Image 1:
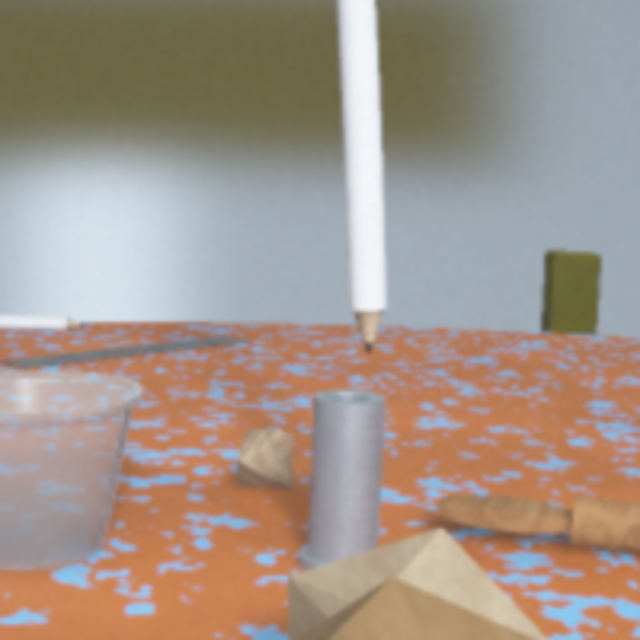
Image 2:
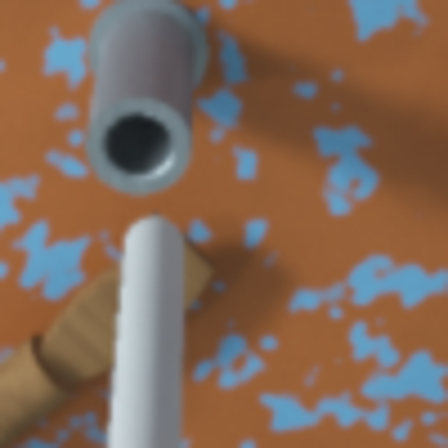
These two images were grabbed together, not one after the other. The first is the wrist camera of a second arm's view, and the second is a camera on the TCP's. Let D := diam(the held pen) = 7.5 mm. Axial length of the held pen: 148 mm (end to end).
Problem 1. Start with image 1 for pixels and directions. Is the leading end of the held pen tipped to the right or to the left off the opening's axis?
right

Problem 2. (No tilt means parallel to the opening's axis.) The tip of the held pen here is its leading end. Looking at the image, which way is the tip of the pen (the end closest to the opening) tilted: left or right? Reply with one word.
right

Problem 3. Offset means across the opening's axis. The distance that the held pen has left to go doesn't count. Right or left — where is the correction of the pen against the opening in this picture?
Left

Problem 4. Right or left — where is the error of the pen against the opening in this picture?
Right

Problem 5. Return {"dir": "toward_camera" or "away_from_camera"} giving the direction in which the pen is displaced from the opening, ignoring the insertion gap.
{"dir": "away_from_camera"}
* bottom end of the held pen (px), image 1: x=368, y=353
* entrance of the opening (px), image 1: x=349, y=396
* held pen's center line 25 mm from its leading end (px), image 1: x=365, y=232
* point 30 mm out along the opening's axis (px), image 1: x=354, y=249
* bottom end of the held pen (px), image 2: x=155, y=214
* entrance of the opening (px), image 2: x=138, y=146
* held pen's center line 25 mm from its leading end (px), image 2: x=152, y=299
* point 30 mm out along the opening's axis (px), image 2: x=127, y=252
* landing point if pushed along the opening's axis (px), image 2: x=158, y=187
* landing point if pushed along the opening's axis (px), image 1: x=367, y=392

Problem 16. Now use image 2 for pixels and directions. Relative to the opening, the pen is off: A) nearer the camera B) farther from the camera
B

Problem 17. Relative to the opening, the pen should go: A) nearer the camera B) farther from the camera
A
